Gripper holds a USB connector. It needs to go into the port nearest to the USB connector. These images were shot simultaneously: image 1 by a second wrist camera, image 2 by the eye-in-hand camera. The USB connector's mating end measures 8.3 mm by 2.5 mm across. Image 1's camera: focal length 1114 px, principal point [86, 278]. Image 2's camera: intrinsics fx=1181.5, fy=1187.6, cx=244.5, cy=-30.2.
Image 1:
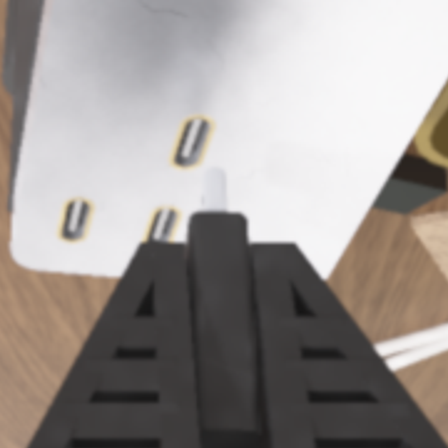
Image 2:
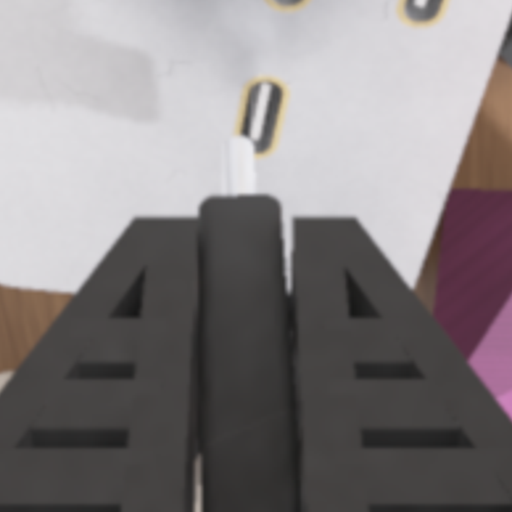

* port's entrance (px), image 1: [191, 143]
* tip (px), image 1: [212, 189]
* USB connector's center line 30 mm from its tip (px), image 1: [222, 424]
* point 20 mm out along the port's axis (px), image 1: [201, 287]
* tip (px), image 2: [237, 169]
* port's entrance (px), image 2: [260, 118]
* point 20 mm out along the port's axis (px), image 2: [263, 302]
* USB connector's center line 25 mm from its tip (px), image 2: [247, 447]
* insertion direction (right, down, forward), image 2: [0.00, -0.59, 0.81]
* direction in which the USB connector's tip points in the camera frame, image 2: [-0.03, -0.61, 0.79]
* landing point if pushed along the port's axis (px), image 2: [237, 115]
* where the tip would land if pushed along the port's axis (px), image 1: [208, 145]

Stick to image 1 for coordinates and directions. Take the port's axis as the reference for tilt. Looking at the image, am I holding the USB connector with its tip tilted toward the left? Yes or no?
No

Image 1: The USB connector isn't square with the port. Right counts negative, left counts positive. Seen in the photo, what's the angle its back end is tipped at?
2°

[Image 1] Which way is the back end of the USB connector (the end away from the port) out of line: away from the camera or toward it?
Toward it

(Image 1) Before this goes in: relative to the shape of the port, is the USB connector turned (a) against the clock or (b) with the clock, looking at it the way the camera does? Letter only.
a

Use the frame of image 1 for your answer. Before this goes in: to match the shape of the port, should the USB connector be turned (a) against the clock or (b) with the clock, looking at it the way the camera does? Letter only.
b

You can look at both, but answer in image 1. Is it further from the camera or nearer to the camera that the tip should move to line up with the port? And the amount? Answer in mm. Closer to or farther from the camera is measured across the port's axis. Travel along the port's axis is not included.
nearer, 0.6 mm

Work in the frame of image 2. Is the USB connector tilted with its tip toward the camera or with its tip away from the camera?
It's tilted 2° with its tip toward the camera.

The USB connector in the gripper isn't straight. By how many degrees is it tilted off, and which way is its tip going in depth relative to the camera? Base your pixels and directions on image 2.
2°, tip toward the camera
